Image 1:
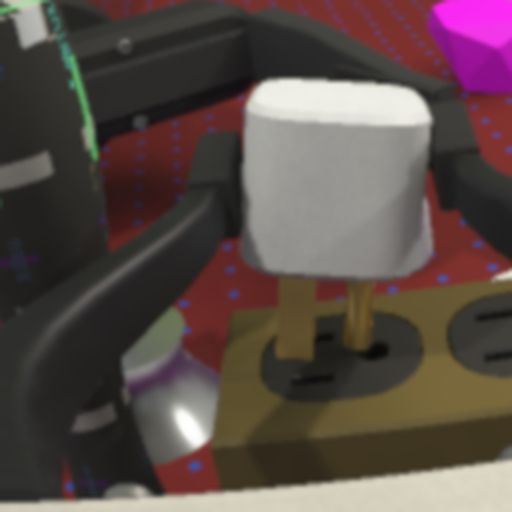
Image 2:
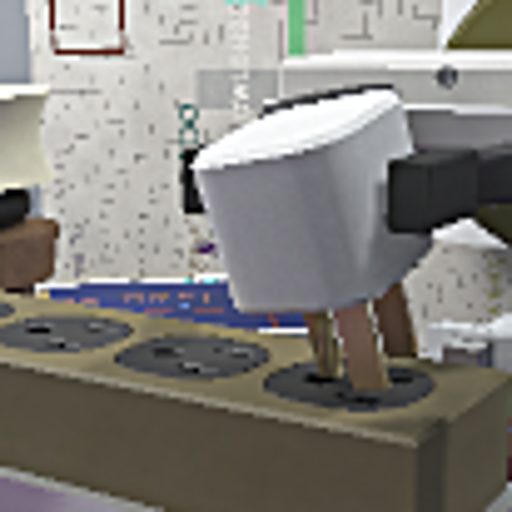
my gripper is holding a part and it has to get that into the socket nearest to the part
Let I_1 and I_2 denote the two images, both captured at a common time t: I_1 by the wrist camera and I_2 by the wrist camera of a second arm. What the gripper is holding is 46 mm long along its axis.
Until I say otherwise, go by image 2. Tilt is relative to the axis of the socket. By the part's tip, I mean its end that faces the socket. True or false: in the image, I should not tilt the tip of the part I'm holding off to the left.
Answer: False
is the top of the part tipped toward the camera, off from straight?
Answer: yes
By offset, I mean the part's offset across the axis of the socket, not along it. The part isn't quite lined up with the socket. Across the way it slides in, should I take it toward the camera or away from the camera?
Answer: away
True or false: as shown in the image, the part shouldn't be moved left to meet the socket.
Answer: False
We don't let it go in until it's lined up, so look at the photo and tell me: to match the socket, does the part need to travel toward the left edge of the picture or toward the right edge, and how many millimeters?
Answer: Toward the left edge, 2.4 mm
